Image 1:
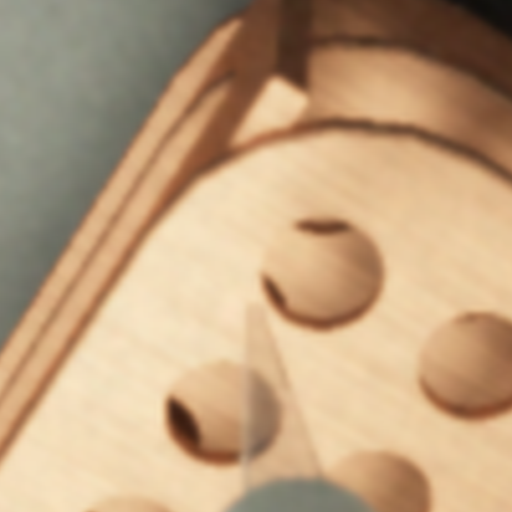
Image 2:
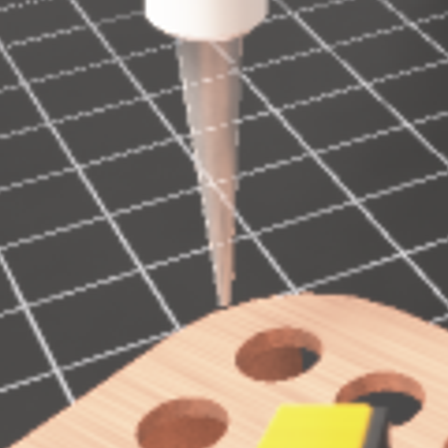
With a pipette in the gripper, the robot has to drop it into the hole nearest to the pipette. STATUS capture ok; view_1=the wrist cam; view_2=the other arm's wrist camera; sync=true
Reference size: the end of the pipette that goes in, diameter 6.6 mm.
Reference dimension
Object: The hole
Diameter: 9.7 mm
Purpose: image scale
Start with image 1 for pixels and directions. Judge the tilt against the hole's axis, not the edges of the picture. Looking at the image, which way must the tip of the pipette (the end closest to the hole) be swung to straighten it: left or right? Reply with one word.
right

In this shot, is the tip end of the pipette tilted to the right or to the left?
It's tilted to the left.

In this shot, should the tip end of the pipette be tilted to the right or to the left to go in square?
It should be tilted to the right.

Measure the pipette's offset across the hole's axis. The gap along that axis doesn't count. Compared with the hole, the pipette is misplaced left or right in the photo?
Left

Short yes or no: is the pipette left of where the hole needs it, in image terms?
Yes

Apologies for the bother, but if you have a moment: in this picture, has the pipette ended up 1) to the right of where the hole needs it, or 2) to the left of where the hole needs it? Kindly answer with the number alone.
2
